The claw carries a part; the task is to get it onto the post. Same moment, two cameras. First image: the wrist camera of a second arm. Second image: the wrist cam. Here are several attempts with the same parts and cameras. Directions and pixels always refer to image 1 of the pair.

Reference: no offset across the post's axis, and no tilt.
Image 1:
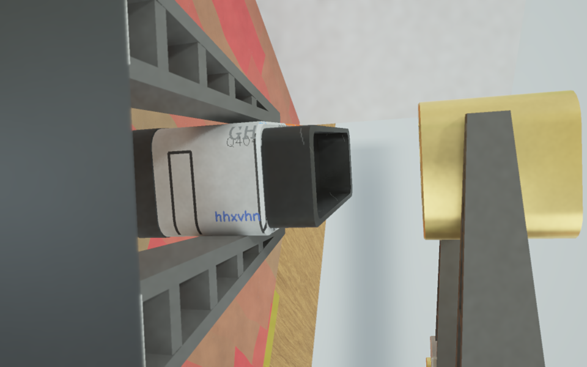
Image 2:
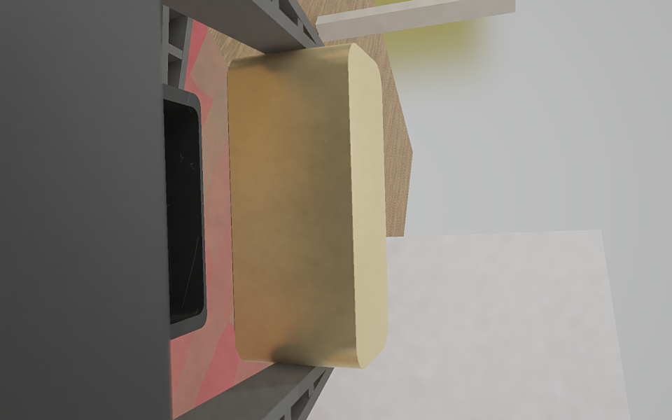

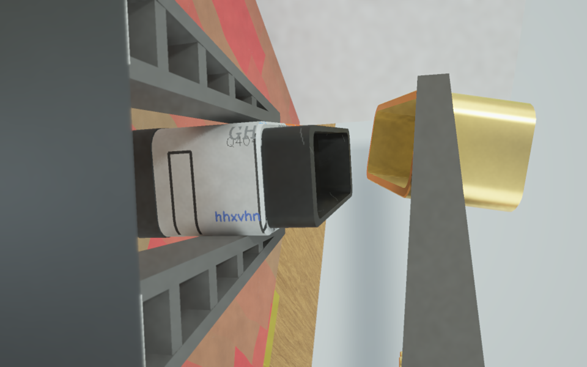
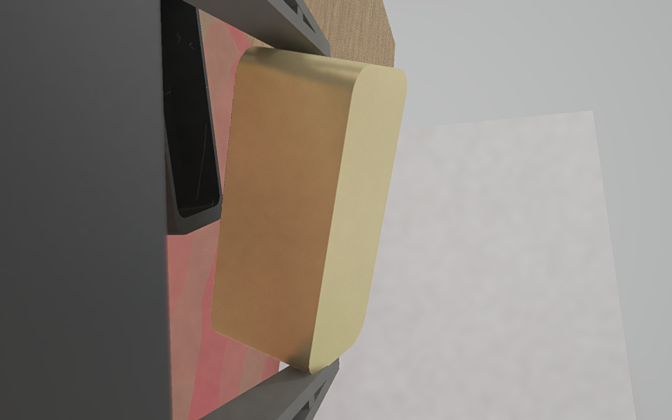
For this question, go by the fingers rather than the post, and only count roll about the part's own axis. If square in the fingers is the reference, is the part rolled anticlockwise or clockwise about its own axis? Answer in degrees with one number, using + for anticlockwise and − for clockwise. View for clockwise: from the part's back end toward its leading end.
9

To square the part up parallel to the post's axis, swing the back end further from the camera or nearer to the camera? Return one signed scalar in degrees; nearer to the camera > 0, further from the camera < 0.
15

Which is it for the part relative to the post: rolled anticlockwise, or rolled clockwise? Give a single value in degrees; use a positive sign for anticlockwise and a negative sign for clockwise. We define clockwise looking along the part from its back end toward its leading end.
-1

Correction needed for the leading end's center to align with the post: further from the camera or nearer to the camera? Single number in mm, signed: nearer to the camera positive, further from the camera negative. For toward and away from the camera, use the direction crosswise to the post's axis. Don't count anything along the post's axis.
22

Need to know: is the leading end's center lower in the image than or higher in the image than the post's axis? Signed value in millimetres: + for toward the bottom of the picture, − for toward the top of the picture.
-6

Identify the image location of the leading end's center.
(388, 142)

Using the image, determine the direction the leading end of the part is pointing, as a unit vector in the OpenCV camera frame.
[-0.99, -0.13, -0.02]

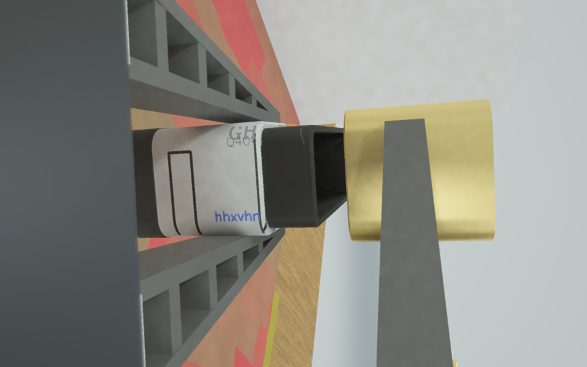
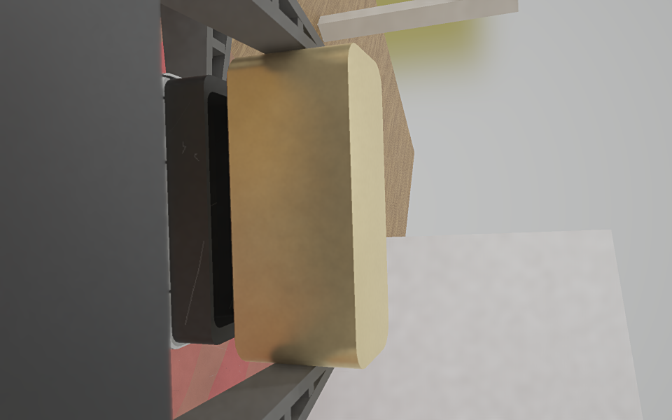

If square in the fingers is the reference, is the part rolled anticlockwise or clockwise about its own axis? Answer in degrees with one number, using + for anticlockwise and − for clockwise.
0

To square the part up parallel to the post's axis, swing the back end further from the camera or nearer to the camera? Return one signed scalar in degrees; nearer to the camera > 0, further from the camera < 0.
0

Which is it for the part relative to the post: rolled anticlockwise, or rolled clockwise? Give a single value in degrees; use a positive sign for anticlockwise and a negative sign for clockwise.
0

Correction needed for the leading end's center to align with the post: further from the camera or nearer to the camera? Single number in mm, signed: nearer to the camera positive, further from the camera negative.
0

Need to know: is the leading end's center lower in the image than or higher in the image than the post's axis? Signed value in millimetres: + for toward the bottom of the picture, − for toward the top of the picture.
0

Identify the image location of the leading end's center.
(363, 167)

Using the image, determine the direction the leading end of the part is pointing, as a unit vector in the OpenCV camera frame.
[-0.97, 0.04, 0.25]

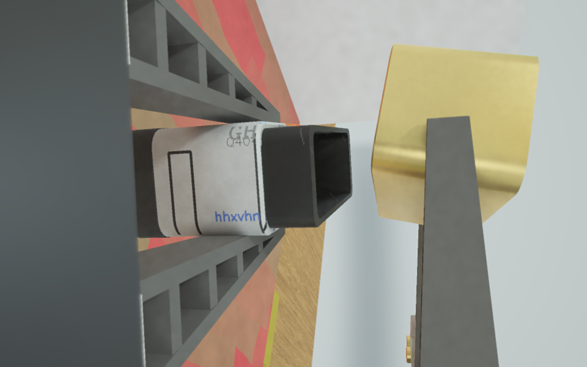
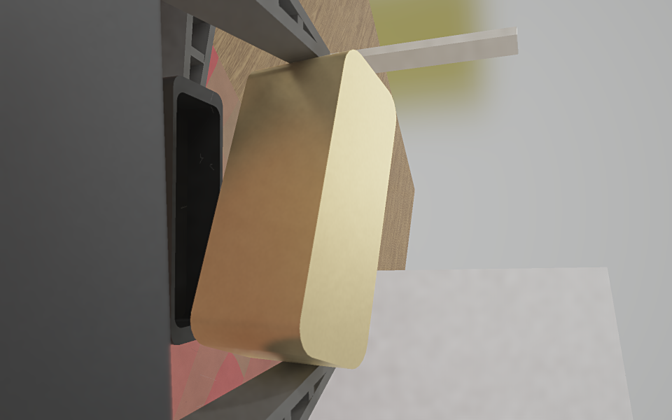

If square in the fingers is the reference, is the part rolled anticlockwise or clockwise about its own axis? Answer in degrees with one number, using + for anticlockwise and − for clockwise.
-23

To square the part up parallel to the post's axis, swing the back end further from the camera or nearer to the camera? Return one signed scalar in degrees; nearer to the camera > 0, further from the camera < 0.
0

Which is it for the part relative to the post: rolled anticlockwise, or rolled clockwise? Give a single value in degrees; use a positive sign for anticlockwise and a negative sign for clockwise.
-19

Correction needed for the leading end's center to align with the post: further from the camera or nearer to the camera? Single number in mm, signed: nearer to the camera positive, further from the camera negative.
0

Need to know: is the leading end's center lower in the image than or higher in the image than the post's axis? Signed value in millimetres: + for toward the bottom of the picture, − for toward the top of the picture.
-4

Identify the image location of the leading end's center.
(385, 147)

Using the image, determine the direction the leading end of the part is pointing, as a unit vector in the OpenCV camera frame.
[-0.96, -0.16, 0.24]

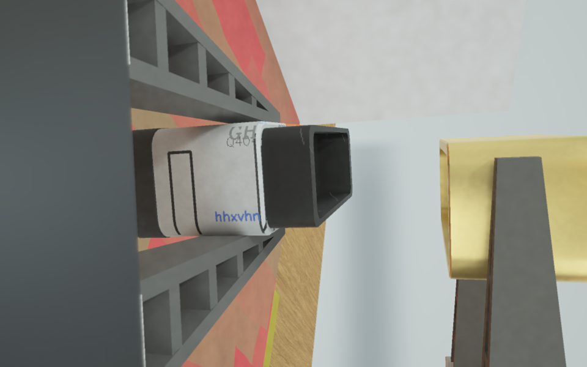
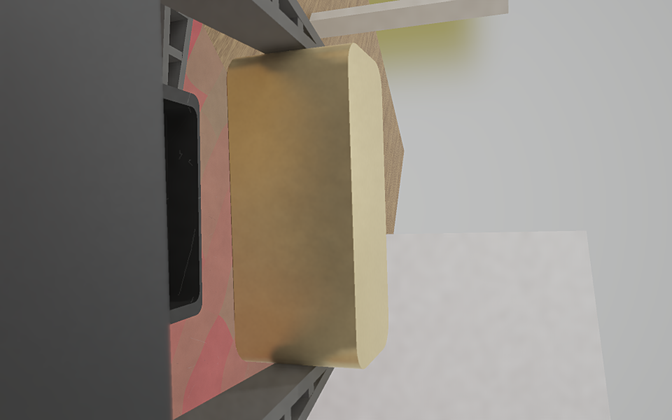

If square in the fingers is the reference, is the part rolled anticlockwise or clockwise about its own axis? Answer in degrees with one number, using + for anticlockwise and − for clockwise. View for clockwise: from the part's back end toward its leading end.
0

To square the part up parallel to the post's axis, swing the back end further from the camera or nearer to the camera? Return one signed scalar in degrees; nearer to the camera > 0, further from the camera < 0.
-1

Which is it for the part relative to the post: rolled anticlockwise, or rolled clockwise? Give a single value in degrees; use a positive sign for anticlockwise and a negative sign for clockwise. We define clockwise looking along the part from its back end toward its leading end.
0

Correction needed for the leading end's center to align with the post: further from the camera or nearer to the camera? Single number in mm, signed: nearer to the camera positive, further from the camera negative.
2

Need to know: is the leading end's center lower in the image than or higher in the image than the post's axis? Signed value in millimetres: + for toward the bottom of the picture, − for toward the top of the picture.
7

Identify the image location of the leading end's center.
(443, 194)

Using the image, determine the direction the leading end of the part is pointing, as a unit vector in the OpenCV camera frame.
[-0.96, 0.02, 0.27]

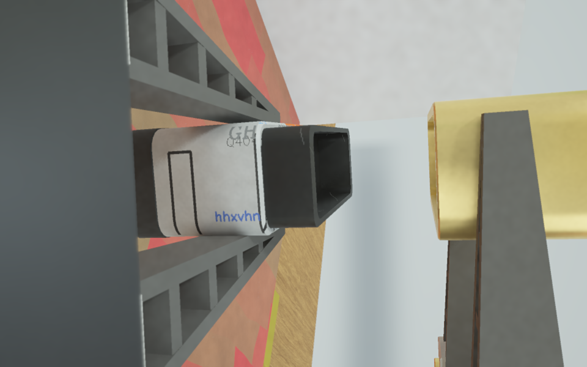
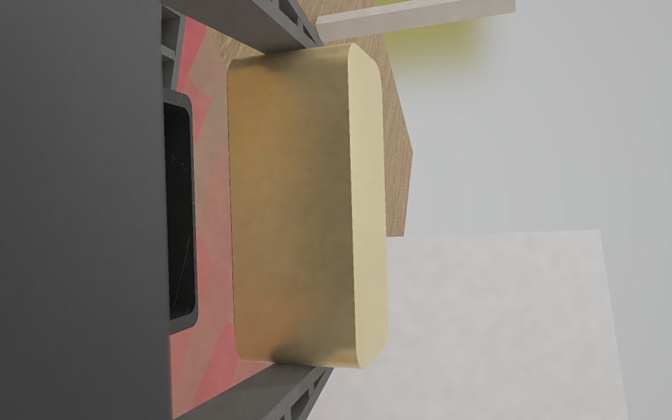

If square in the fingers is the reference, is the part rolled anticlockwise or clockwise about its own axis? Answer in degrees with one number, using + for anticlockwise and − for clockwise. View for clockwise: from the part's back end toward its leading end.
0

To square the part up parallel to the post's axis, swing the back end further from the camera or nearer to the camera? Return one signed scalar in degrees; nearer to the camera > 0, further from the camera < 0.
0

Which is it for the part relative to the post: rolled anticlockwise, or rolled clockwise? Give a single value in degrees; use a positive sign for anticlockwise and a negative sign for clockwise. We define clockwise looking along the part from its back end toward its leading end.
0

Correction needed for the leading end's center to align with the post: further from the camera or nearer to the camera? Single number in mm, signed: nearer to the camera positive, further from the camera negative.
0

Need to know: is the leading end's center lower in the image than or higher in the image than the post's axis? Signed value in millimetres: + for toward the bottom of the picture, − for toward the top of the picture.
0

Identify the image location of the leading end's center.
(431, 163)

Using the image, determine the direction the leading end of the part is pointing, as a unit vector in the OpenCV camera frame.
[-0.97, 0.04, 0.25]
